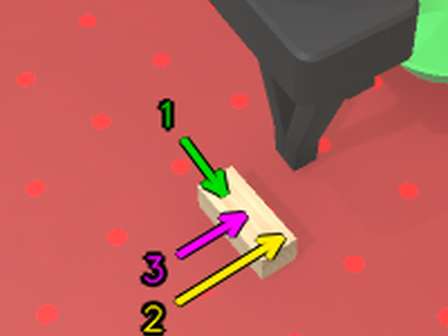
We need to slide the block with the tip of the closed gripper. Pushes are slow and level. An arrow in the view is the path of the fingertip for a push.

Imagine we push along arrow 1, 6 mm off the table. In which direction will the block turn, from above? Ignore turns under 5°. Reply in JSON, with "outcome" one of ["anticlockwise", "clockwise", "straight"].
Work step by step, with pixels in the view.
The push goes from [184, 141] to [223, 192].
In the view, it goes mostly down.
The center of mass is at [246, 222].
The push's line passes through the center of mass.
Pushing down, through the center of mass, slides it with almost no turn.
Answer: {"outcome": "straight"}
